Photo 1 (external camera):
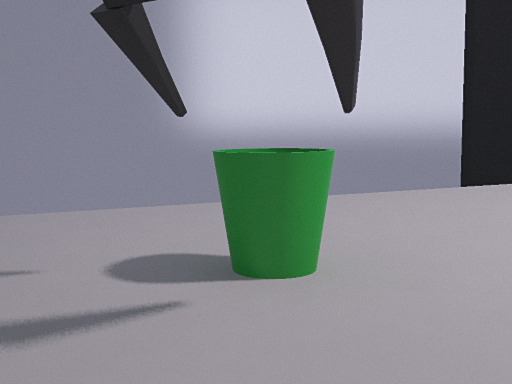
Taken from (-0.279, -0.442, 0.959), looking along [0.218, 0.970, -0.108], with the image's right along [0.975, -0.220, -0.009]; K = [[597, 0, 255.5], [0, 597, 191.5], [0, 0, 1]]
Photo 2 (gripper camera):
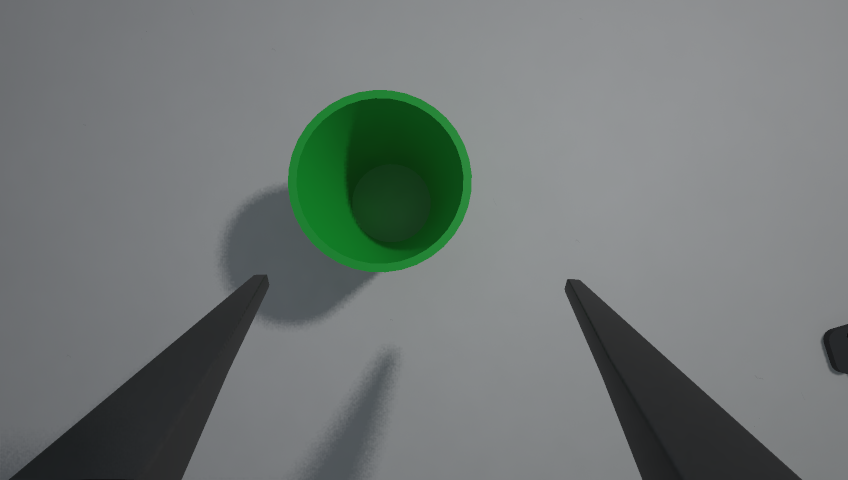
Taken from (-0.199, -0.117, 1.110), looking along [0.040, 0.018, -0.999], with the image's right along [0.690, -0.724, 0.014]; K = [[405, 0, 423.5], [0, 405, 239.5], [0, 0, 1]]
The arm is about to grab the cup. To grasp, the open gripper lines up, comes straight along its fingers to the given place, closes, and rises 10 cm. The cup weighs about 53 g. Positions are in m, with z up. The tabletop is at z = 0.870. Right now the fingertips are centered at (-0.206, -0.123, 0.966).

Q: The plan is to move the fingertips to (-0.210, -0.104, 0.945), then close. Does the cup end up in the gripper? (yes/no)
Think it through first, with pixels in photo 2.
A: Open fingertips: (246, 252) and (505, 256)
Their height above the table: 0.075 m
Way in: clear.
The fingers overlap it by 0.001 m from their tips.
They meet a corner or a slope.
That's too steep for friction to hold.
Answer: no
